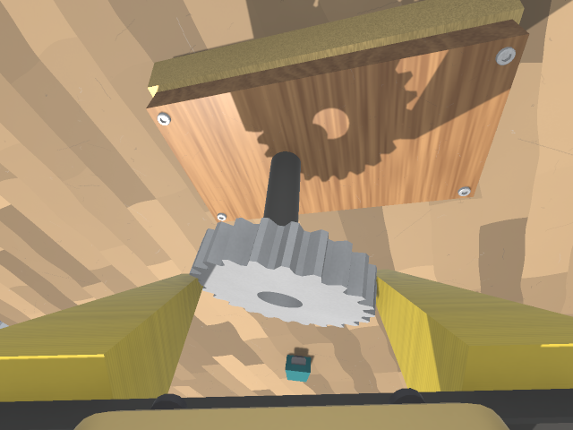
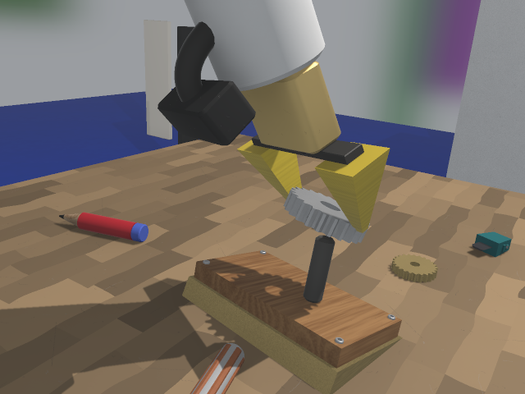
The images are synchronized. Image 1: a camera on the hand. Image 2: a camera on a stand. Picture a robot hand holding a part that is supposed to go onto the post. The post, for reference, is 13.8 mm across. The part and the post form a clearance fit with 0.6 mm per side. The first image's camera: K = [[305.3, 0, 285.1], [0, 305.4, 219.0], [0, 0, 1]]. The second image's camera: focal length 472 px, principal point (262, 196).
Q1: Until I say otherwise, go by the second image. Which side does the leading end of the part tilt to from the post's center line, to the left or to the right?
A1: Left

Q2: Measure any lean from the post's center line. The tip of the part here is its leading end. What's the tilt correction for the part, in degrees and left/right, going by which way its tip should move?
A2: 12° right

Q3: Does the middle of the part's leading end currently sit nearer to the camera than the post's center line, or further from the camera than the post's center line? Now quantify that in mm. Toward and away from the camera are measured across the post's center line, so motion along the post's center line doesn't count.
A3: 1.2 mm further

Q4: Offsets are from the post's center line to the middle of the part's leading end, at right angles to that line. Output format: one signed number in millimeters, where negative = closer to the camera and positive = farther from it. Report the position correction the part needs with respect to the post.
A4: -1.2

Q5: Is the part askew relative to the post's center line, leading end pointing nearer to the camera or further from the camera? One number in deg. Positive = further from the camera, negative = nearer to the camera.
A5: 0

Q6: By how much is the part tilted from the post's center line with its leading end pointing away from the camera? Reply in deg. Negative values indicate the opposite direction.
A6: 0
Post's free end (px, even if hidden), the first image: (278, 243)
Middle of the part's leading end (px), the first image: (287, 264)
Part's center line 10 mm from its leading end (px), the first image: (281, 292)
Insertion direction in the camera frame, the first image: [0.06, -0.77, 0.63]
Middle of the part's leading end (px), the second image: (322, 222)
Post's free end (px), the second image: (325, 237)
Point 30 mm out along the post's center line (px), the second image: (335, 195)
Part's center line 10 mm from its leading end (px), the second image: (328, 209)
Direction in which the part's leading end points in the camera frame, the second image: [-0.38, 0.89, 0.24]
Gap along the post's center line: 9.9 mm
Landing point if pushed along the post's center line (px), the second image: (319, 235)
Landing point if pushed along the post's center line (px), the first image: (289, 240)

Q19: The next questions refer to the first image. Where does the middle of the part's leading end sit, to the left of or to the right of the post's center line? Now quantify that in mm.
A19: 3.8 mm right

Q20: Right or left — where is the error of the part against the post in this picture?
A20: Right
